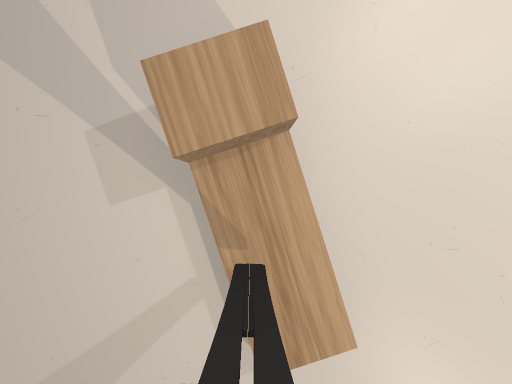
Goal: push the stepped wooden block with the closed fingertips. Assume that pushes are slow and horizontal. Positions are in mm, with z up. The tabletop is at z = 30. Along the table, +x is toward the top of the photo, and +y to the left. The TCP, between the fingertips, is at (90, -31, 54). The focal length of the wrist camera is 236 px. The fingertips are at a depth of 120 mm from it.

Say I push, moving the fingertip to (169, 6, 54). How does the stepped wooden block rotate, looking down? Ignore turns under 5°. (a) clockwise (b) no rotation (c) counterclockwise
a
